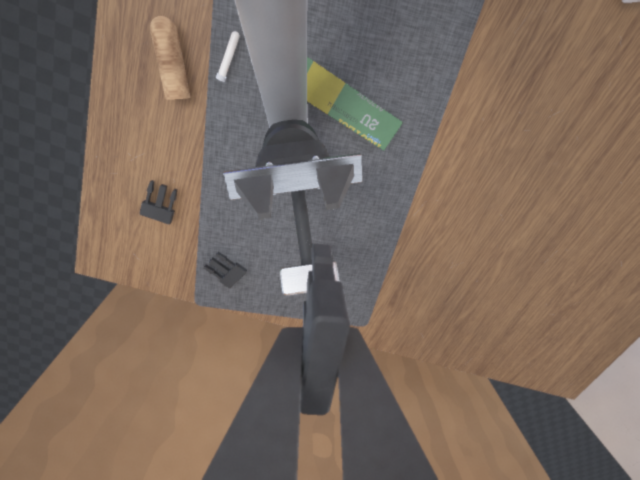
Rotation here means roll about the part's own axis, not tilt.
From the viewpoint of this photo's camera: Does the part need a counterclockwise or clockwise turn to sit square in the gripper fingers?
counterclockwise
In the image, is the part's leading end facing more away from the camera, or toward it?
away
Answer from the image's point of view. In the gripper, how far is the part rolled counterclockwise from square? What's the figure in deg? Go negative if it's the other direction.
-8
